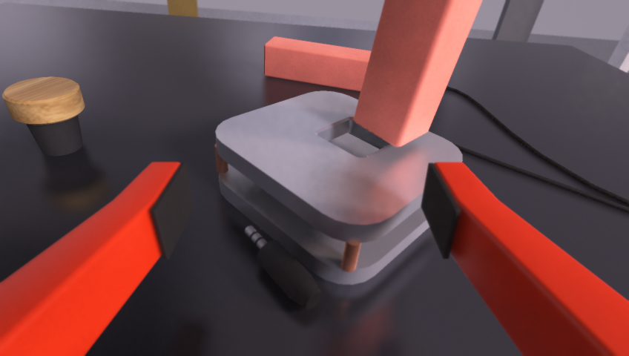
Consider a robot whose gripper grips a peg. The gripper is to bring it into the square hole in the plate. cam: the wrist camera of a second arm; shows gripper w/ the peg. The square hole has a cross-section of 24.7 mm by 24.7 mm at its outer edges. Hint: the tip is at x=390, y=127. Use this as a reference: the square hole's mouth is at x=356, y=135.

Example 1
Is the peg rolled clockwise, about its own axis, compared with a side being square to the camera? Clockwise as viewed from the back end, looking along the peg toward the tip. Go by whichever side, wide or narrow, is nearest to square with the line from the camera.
Yes
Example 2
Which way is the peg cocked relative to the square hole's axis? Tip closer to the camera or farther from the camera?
Farther
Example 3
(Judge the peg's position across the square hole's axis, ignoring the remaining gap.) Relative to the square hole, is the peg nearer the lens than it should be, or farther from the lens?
Farther
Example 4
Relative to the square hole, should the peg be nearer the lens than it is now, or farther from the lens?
Nearer
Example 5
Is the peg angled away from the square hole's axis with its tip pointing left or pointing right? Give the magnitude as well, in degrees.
Left, 5°
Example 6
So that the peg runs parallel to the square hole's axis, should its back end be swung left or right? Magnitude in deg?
Left, 5°
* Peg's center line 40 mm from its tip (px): x=423, y=30
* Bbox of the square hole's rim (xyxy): [315, 116, 396, 157]
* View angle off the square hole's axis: 62°
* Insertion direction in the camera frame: [-0.09, 0.81, 0.58]
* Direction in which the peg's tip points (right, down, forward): [-0.16, 0.77, 0.61]
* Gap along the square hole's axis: 4.7 mm
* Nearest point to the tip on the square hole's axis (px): x=357, y=125
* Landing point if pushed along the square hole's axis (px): x=388, y=137
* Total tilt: 5°
